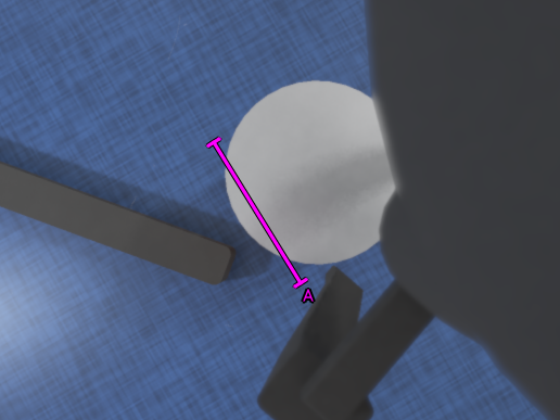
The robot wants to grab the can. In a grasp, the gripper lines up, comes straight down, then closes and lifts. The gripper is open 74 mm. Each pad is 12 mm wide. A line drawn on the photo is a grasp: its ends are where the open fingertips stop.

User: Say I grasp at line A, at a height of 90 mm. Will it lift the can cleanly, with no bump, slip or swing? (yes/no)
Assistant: no
